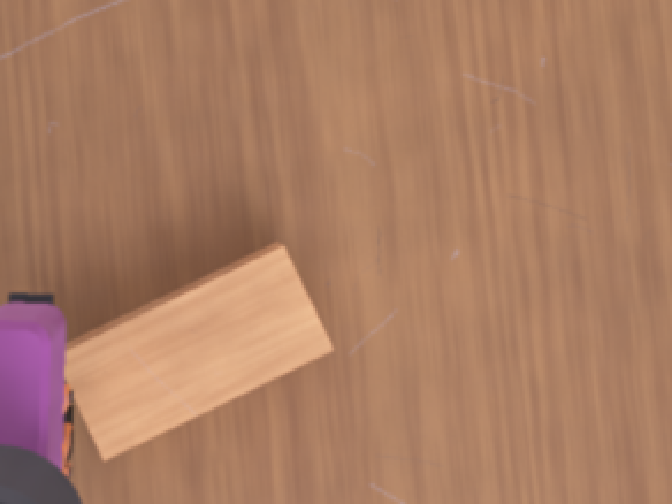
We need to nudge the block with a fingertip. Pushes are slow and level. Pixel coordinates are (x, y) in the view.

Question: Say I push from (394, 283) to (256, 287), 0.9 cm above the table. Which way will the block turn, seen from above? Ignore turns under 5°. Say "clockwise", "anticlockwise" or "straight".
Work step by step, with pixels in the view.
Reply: In the view, it goes mostly left.
The center of mass is at (193, 347).
The push's line passes above the center of mass.
Pushing left, above the center of mass, turns it counterclockwise.
Answer: anticlockwise
